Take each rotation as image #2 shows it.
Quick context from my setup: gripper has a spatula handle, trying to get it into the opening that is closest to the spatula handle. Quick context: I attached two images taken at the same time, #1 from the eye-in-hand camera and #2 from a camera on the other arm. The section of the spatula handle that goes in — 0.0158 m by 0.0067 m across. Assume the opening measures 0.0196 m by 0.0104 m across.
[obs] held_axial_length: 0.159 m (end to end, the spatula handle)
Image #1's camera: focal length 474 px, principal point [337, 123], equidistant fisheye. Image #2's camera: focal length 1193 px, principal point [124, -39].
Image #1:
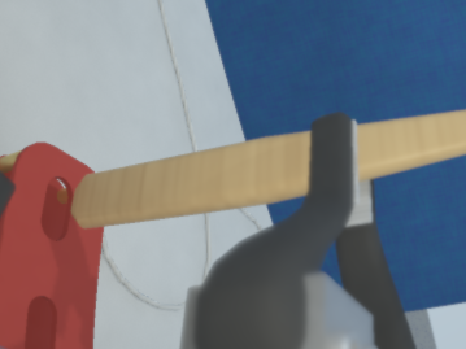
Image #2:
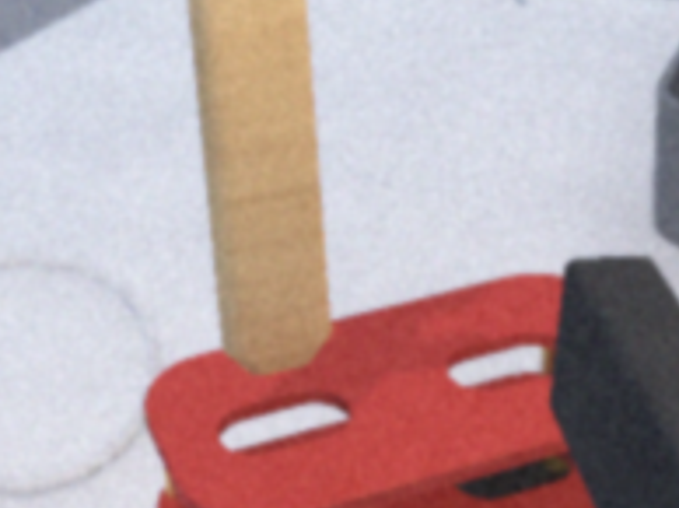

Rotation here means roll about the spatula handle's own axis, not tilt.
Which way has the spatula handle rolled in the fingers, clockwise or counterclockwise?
counterclockwise
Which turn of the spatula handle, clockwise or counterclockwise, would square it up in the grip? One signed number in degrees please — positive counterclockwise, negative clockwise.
-8
